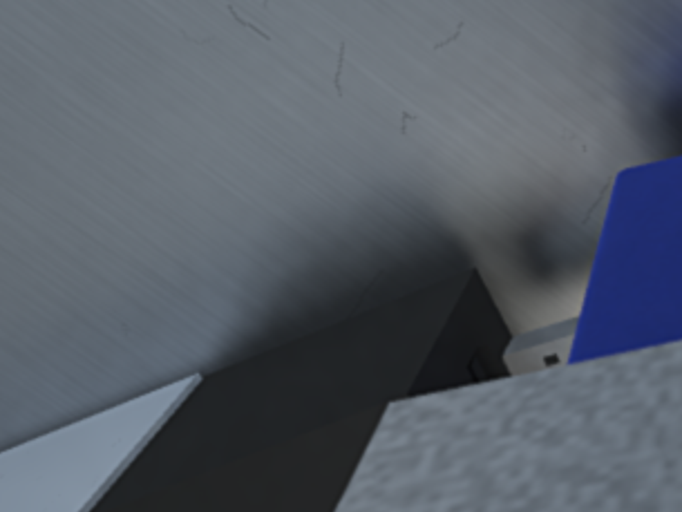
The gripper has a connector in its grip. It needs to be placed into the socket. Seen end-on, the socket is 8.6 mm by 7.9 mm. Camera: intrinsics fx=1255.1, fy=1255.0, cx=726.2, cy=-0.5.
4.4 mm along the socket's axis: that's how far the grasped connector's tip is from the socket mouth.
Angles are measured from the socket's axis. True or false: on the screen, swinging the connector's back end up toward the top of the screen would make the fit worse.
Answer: False
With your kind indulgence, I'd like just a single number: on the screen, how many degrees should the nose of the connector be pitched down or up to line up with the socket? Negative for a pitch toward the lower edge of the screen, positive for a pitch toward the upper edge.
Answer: -4°
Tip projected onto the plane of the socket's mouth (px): (491, 381)
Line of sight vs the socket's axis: 66°
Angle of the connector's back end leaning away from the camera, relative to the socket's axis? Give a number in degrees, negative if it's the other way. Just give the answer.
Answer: -4
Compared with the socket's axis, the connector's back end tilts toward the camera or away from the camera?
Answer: Toward
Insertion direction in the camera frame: [-0.91, 0.39, 0.14]
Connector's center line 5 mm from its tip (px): (560, 357)
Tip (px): (523, 368)
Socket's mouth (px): (490, 380)
